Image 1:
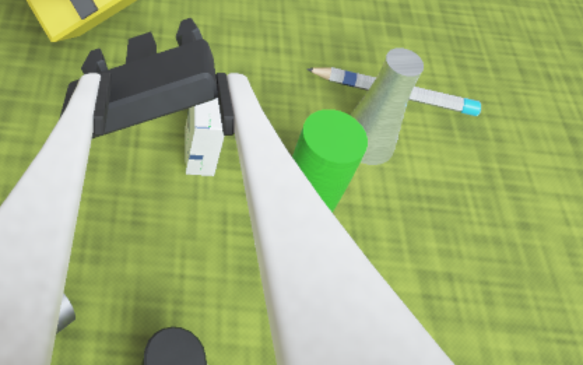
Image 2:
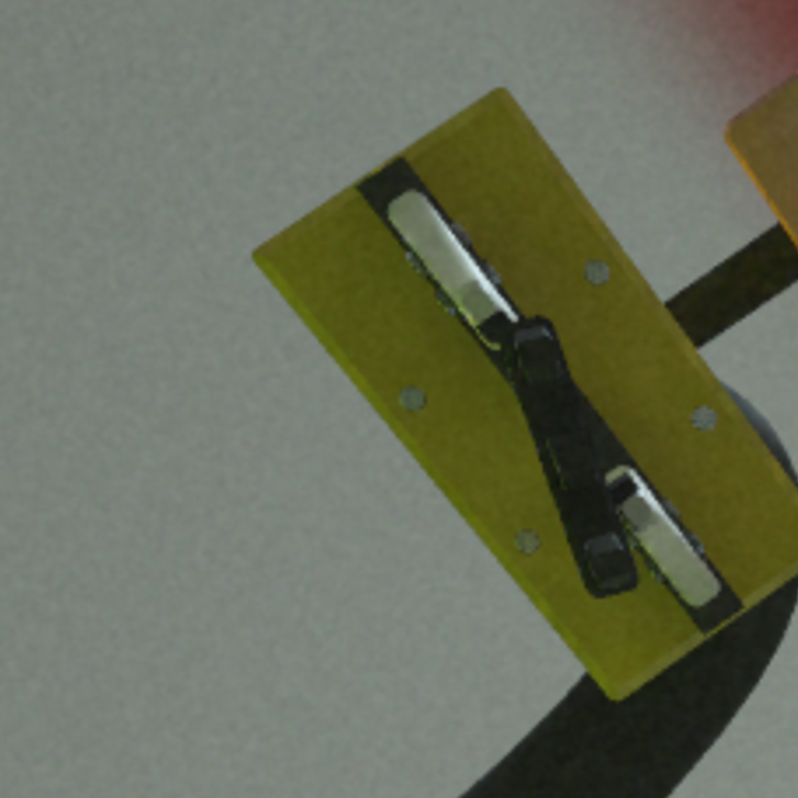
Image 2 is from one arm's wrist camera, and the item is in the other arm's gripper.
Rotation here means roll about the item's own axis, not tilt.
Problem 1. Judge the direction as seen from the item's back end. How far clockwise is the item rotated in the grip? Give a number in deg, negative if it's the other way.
-20.0
